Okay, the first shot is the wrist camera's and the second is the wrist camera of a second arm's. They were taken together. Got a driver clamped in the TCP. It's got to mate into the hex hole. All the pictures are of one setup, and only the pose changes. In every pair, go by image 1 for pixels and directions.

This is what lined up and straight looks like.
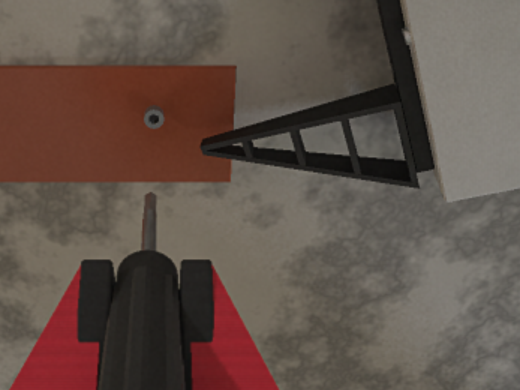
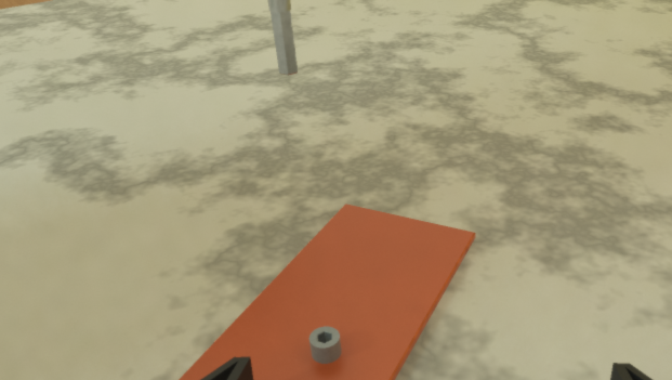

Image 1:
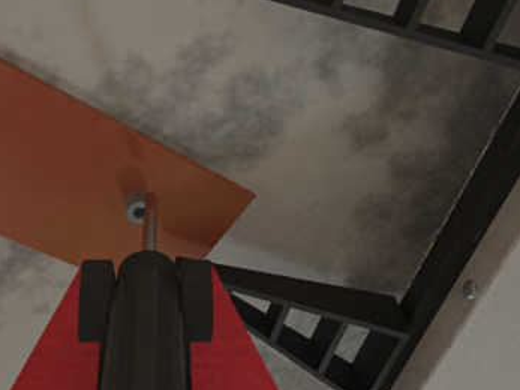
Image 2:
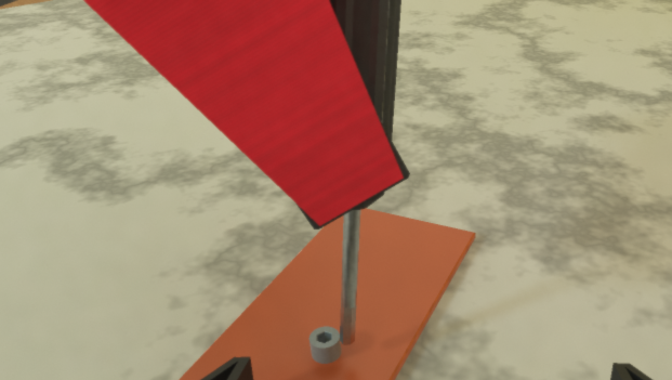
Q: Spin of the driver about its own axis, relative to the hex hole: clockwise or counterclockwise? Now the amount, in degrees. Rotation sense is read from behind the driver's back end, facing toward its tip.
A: Counterclockwise, 23°
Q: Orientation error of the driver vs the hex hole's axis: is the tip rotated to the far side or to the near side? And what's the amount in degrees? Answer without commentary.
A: Far side, 9°
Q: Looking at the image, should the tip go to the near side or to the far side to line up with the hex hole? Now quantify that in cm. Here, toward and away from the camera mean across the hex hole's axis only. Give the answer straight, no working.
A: Far side, 0.44 cm
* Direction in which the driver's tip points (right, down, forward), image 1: [0.00, -0.41, 0.91]

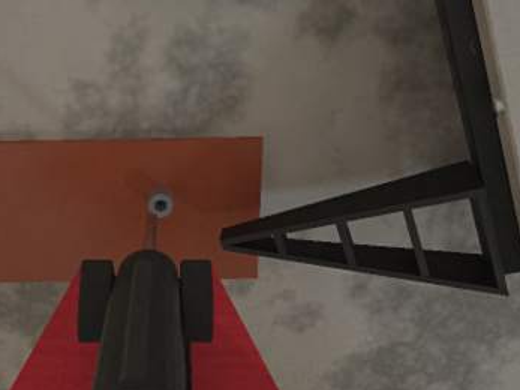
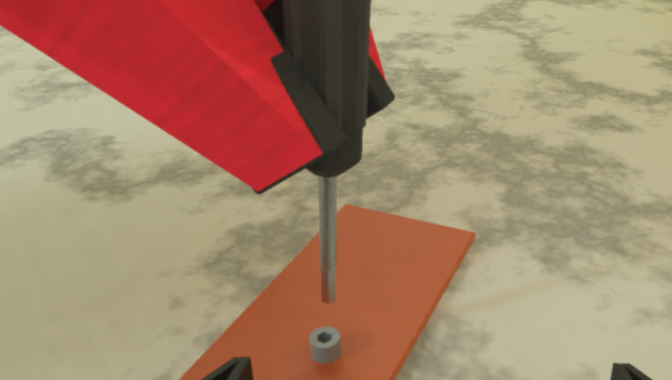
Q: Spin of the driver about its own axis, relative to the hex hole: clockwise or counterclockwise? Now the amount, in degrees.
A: Clockwise, 2°
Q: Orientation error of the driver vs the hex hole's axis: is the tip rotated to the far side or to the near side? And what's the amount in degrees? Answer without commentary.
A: Far side, 6°
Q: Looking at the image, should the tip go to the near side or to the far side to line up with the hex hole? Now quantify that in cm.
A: Far side, 0.08 cm
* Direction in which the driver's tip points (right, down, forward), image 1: [0.00, -0.27, 0.96]

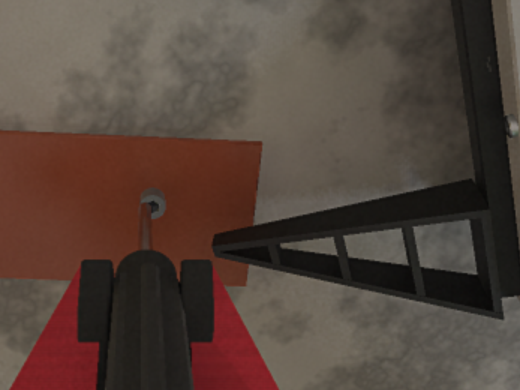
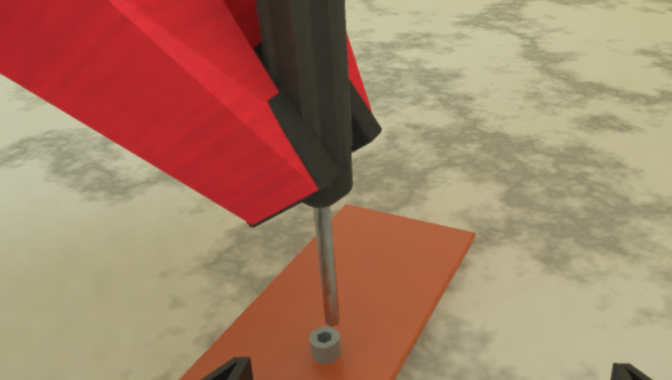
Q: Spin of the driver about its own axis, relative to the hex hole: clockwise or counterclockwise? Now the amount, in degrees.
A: Clockwise, 12°
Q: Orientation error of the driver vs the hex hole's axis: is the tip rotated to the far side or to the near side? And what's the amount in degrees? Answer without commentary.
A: Far side, 2°
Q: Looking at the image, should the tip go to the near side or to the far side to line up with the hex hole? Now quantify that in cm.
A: Far side, 0.14 cm
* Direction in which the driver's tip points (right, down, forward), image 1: [-0.04, -0.34, 0.94]

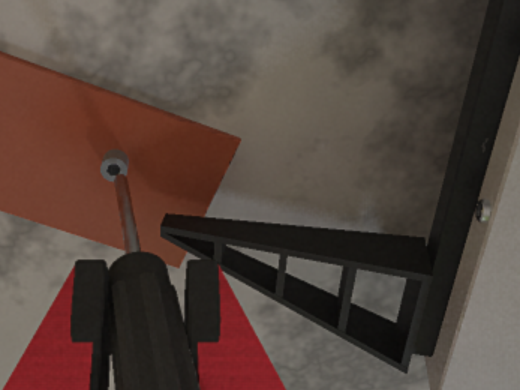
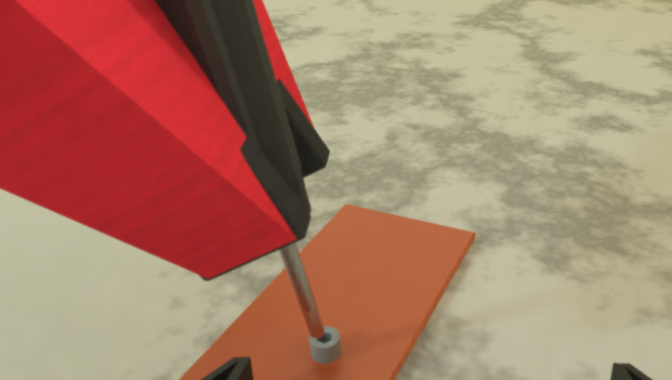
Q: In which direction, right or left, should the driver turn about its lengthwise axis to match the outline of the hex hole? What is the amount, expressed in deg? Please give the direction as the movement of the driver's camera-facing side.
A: 0°
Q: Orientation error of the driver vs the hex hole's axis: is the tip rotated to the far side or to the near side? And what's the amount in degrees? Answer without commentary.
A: Near side, 2°
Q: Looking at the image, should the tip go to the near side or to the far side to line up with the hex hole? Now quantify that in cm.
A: Near side, 0.04 cm
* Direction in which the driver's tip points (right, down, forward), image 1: [-0.15, -0.54, 0.83]
